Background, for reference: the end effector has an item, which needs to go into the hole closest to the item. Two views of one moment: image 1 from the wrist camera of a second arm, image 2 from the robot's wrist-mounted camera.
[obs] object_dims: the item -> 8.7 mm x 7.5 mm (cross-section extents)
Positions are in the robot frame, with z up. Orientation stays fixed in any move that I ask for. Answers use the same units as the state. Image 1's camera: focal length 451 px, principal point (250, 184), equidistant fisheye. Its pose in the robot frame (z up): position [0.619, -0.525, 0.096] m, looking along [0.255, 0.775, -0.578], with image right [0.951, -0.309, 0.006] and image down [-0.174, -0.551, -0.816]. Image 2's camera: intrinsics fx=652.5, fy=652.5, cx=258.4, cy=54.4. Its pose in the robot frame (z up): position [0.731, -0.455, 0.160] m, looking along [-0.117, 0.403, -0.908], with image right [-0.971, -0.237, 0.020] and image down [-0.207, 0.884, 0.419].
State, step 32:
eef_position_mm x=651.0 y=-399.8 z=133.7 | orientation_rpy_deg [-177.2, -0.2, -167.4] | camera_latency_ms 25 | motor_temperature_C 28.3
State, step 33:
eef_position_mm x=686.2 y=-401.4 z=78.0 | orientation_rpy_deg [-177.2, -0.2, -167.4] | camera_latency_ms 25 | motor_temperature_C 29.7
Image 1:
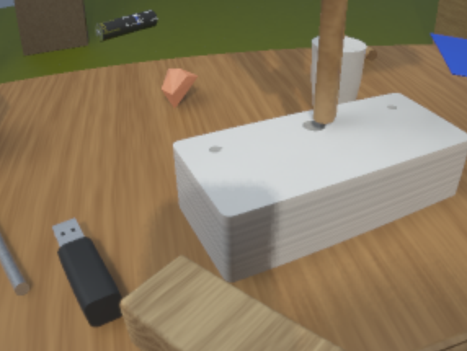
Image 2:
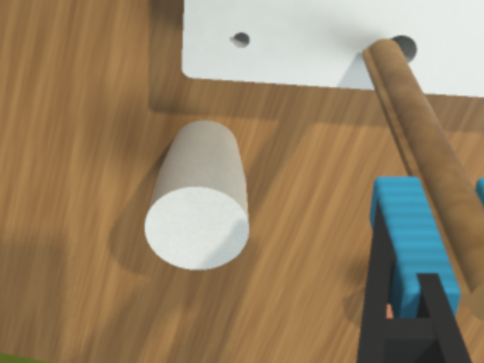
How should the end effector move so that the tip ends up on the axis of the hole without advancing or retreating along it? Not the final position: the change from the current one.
x=-3.9 y=-0.7 z=0.0
